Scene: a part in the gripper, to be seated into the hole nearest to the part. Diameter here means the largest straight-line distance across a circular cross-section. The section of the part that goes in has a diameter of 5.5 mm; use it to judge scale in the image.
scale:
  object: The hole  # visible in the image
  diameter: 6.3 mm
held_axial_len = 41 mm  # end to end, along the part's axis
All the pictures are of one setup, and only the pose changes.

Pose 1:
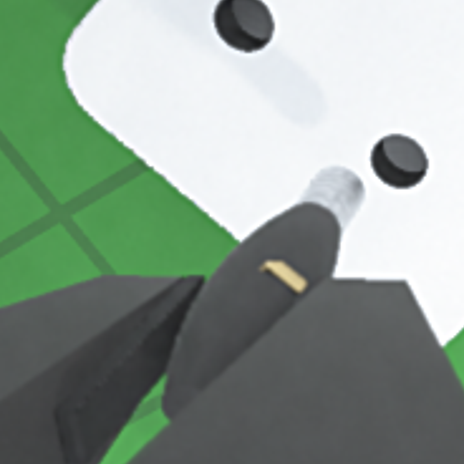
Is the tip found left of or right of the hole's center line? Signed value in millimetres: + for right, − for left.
-4.1
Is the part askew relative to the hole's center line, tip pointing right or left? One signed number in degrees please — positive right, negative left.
+1
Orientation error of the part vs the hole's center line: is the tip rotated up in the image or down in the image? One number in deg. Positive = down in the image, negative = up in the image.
-4
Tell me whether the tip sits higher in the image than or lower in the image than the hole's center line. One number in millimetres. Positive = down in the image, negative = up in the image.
+0.1
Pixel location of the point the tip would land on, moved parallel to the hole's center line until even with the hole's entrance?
(361, 162)

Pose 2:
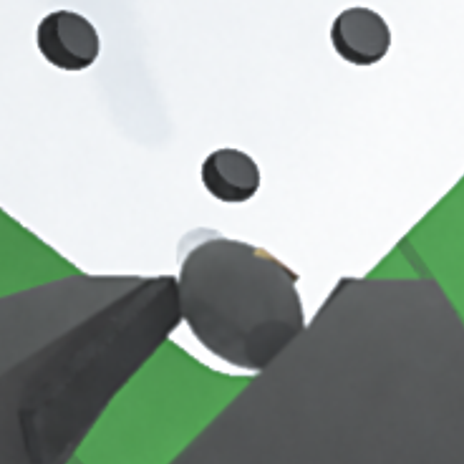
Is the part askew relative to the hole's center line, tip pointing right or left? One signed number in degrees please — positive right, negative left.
-22
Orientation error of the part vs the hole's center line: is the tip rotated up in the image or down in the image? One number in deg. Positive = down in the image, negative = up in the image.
+8
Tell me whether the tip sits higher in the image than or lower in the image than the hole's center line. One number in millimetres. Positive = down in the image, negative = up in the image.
+4.4
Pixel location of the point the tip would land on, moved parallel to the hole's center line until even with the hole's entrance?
(235, 214)
